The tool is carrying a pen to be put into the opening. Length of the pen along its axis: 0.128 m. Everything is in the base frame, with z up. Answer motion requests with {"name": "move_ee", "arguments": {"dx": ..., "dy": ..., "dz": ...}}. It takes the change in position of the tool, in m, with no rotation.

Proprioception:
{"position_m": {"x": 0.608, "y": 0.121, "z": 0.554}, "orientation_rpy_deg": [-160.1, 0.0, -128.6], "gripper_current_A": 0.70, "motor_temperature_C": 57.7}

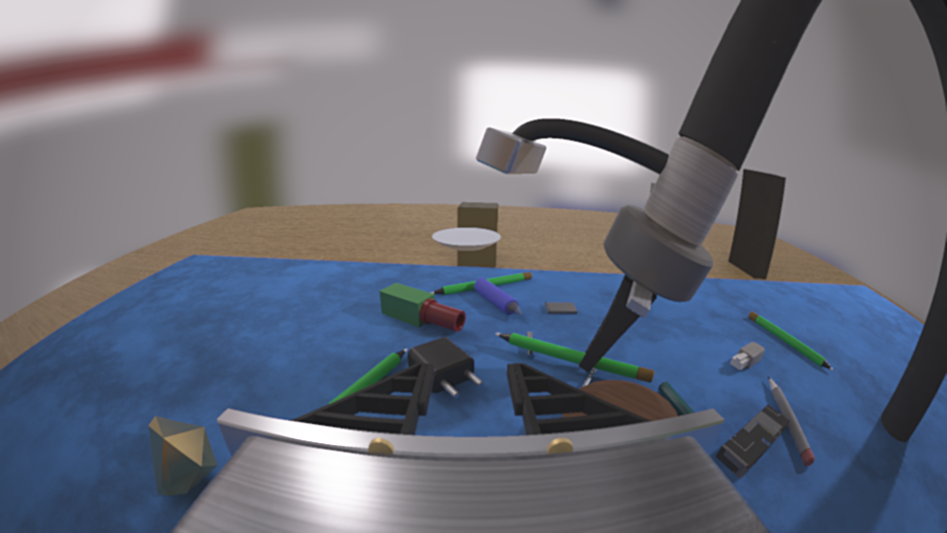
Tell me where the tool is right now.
{"x": 0.608, "y": 0.121, "z": 0.554}

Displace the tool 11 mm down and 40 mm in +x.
{"name": "move_ee", "arguments": {"dx": 0.040, "dy": 0.000, "dz": -0.011}}

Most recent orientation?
[-160.1, 0.0, -128.6]
